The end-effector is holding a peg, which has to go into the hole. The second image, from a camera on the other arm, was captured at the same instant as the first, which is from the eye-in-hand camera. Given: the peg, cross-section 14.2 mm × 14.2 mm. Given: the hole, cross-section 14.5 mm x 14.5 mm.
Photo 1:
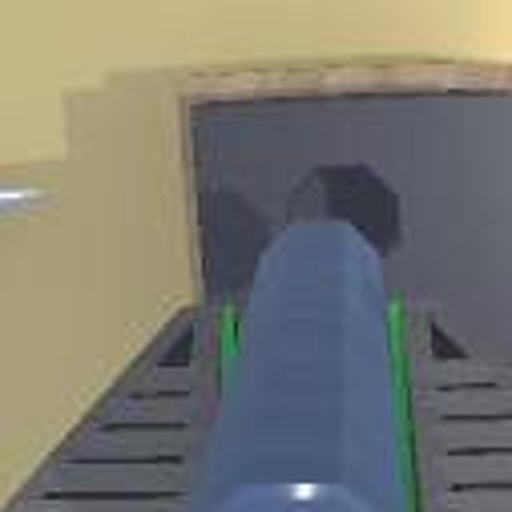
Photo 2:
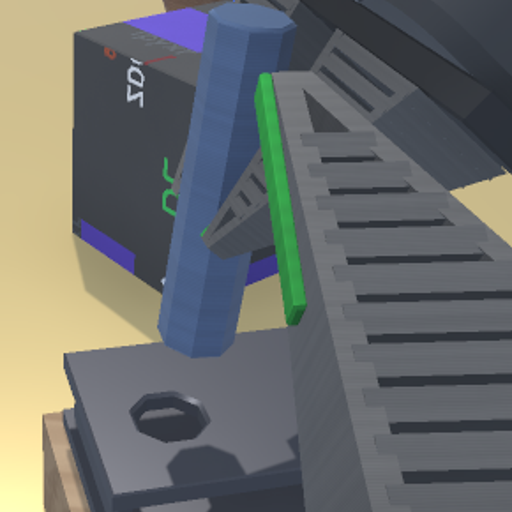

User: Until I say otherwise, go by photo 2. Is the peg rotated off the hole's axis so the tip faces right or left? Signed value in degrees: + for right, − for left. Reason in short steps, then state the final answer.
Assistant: Tip at x=194, y=337
50 mm back along its center line: x=236, y=108
If it were straight, that would be at x=209, y=104
The difference has a component of 27.3 px right
At about 5.61 px/mm, that's 27.3 / 5.61 = 4.9 mm
Its tail end leans asin(4.9 / 50) = 6° that way, so its tip points left
So: -6
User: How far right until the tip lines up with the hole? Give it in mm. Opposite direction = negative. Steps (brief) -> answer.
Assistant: Tip at x=194, y=337, hole at x=169, y=415
Gap along the axis ≈ 21.4 mm
Pushed straight in, it lands at x=189, y=425
Its miss has a component of 20.0 px right
Scale that way ≈ 4.84 px/mm
Offset = 20.0 / 4.84 = 4.1 mm
So: -4.1
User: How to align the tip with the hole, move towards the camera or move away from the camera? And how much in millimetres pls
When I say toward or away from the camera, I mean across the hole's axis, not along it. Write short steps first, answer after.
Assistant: Tip at x=194, y=337, hole at x=169, y=415
Gap along the axis ≈ 21.4 mm
Pushed straight in, it lands at x=189, y=425
Its miss has a component of 7.4 px towards the camera
Scale that way ≈ 3.08 px/mm
Offset = 7.4 / 3.08 = 2.4 mm
So: 2.4 mm away
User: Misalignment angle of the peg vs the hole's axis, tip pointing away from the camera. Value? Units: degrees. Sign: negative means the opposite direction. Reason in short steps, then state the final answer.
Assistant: If it were straight, the peg would be seen about 56° from end-on
It's seen about 56° from end-on
Its tail end leans 56 - 56 = 0°
So: 0
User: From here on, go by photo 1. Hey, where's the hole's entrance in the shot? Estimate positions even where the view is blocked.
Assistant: x=343, y=221
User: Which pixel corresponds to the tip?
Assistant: x=320, y=274
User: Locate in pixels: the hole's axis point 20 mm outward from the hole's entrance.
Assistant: x=349, y=246
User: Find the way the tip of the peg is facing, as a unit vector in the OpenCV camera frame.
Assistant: [0.03, -0.36, 0.93]
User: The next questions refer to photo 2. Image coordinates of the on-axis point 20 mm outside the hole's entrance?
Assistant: x=174, y=335
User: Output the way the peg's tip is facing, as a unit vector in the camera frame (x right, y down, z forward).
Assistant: [-0.10, 0.91, 0.41]
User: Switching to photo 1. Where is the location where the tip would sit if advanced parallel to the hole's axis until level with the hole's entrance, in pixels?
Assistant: x=318, y=244
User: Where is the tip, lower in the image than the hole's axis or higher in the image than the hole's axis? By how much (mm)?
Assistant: 3.3 mm lower
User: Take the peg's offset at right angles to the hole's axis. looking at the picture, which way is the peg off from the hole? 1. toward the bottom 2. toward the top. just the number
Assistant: 1
